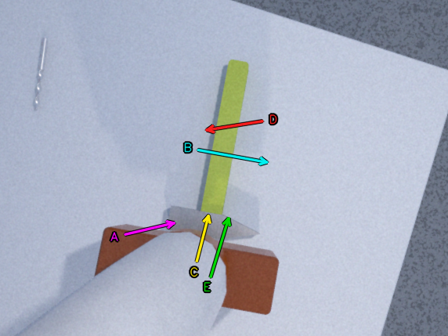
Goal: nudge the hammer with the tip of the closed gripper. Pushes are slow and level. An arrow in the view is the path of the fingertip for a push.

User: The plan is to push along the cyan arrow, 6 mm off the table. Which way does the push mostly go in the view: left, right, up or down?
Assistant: right

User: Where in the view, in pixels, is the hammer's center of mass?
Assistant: (208, 214)

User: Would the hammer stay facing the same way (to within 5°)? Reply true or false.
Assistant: false
